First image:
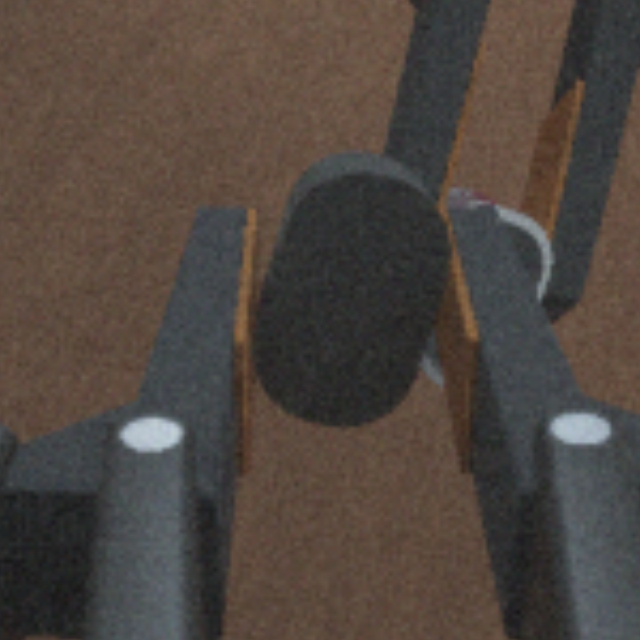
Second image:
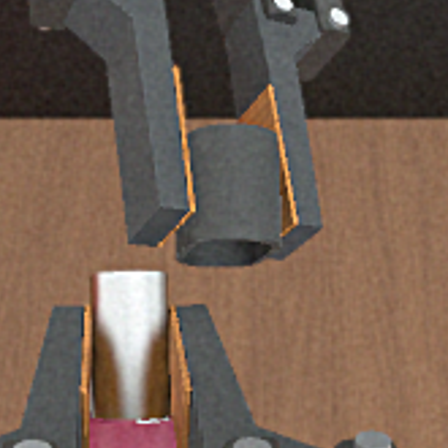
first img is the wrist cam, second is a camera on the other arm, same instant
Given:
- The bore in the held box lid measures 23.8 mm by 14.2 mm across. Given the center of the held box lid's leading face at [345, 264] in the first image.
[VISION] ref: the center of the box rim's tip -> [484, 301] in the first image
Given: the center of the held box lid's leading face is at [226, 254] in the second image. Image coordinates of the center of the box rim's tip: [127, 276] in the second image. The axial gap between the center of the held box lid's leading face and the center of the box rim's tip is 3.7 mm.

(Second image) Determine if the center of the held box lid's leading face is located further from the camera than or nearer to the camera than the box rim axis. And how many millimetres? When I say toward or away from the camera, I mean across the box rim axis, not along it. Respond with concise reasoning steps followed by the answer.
The second image: leading end at [226, 254], box rim at [127, 276]
The first image: leading end at [345, 264], box rim at [484, 301]
Let g be the gap along the axis, d the offset away from the second image's camera, and s the offset to the right in the second image
s ≈ 18.0 mm
In the second image it looks 3.6 mm out along the axis: 1.0 g - 0.07 d = 3.6
In the first image it looks 5.3 mm across the axis (down is positive): 0.99 d + 0.16 s = 5.3
Solving: g = 3.8 mm, d = 2.4 mm
Final answer: Further, 2.4 mm
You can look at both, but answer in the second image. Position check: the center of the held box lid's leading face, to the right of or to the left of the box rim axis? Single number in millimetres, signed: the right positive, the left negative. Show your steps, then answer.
Leading end at [226, 254], box rim at [127, 276]
Gap along the axis ≈ 3.7 mm
Pushed straight on, it lands at [226, 274]
Its miss has a component of 99.3 px to the right
Scale that way ≈ 5.52 px/mm
Offset = 99.3 / 5.52 = 18.0 mm
Final answer: 18.0
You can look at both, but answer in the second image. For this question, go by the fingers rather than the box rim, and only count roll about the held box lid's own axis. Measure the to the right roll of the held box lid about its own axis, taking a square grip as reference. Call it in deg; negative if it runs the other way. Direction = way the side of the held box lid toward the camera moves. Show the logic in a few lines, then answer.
Across its leading end, its midline runs from [179, 252] to [271, 256]
Square in the fingers, that would run from [183, 250] to [266, 258]
So it's rolled about 16° to the left
Final answer: -16
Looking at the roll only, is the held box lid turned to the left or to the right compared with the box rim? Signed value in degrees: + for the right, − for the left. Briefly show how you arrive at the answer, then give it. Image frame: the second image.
Across its leading end, its midline runs from [179, 252] to [271, 256]
Matched to the box rim, that would run from [179, 253] to [272, 255]
So it's rolled about 2° to the right
Final answer: 2
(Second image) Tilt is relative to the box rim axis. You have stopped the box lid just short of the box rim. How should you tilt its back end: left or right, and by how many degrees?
Left, 2°
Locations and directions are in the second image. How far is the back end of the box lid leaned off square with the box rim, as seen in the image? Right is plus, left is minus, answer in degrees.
2°
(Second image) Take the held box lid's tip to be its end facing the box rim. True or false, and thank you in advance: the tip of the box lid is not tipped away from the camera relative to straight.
True
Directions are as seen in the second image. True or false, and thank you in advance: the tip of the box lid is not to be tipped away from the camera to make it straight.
False
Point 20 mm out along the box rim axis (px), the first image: [524, 327]
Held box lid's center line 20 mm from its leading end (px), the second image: [225, 151]
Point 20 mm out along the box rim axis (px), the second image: [125, 168]
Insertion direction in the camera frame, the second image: [0.01, 0.97, -0.24]
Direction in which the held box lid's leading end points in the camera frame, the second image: [-0.04, 0.94, -0.33]
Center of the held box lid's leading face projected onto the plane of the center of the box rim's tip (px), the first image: [342, 260]
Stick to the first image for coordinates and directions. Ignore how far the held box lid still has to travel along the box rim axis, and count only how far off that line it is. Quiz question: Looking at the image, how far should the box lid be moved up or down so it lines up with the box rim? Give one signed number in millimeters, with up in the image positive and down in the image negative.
-5.5 mm
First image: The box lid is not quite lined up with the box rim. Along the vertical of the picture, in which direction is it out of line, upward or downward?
Upward
